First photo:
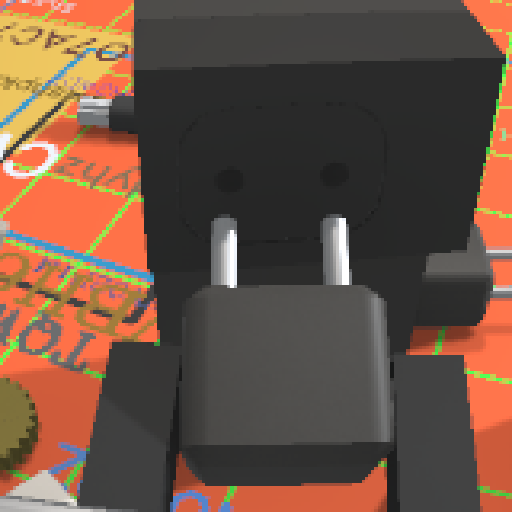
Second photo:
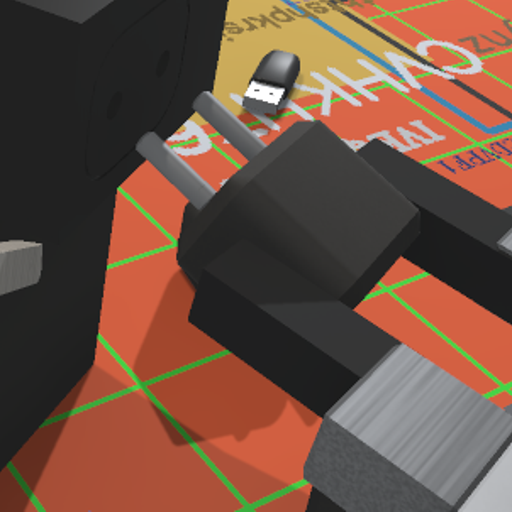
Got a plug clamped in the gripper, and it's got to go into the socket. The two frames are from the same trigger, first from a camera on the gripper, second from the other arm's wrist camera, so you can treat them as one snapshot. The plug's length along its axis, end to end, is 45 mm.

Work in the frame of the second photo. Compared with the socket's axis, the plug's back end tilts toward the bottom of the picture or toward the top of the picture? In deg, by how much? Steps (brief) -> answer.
Tip at (171, 117)
30 mm back along its center line: (295, 235)
If it were straight, that would be at (329, 177)
The difference has a component of 67.0 px toward the bottom of the picture
At about 5.79 px/mm, that's 67.0 / 5.79 = 11.6 mm
Its back end leans asin(11.6 / 30) = 23° that way, so its tip points toward the top of the picture
Answer: down, 23°
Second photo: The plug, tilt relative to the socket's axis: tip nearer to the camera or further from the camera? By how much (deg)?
nearer, 9°
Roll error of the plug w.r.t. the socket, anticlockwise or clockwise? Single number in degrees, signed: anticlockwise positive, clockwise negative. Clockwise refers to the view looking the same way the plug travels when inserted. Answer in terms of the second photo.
1
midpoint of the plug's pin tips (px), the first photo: (279, 220)
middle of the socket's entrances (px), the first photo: (282, 177)
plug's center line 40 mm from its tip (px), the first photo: (285, 448)
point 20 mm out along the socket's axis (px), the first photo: (300, 251)
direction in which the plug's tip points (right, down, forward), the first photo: [-0.01, -0.84, 0.55]
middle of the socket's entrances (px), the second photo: (139, 84)
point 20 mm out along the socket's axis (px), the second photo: (239, 121)
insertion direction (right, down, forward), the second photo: [-0.84, -0.32, 0.44]
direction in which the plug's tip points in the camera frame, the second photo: [-0.69, -0.67, 0.27]
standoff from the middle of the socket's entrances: 7.8 mm
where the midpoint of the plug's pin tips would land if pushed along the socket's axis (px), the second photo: (133, 103)
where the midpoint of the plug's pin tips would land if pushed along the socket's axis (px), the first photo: (273, 193)
